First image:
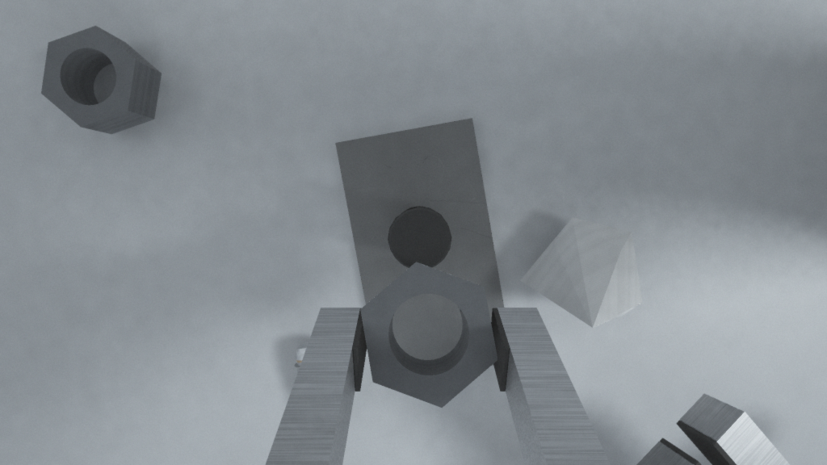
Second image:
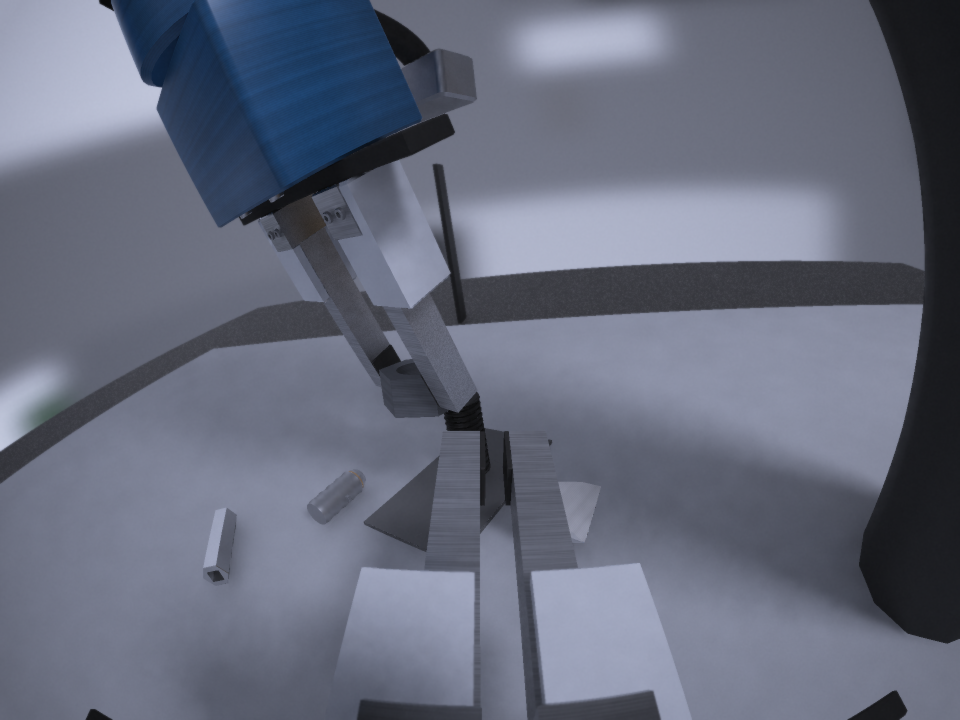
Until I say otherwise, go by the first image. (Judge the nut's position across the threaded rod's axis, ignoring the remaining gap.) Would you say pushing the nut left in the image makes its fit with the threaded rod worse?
No

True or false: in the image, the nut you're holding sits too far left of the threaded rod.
False

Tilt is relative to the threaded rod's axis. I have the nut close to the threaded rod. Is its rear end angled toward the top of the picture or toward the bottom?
Top

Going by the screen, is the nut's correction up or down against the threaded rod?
The correction is up on the screen.
